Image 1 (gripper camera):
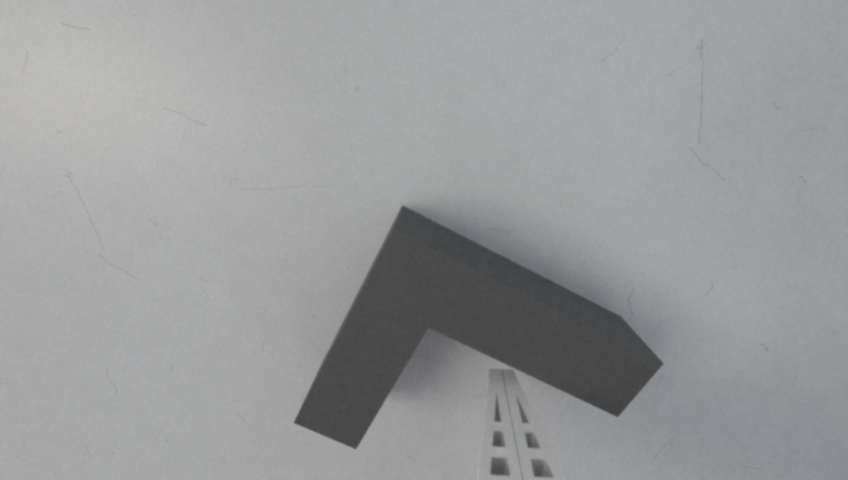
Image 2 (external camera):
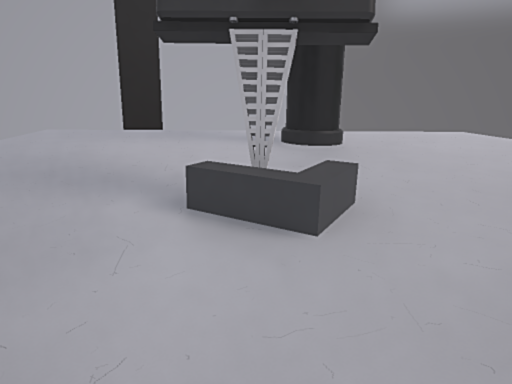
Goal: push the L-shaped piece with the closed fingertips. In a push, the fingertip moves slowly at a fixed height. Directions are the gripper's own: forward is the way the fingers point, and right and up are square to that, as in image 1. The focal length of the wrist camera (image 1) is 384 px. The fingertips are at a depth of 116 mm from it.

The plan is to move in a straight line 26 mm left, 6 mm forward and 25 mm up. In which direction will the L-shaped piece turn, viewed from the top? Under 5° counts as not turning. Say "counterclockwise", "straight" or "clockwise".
straight
